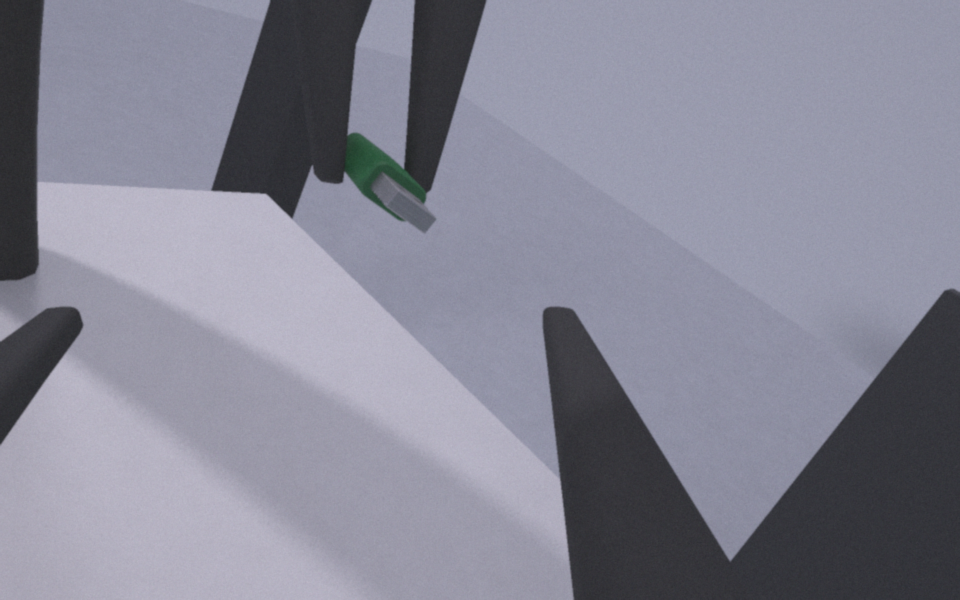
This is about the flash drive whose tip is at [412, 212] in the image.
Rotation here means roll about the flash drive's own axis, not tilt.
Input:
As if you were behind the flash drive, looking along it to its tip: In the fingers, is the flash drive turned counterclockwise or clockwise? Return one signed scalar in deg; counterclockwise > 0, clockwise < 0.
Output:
26
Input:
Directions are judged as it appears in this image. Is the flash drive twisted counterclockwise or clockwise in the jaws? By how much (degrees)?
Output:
clockwise, 26 degrees
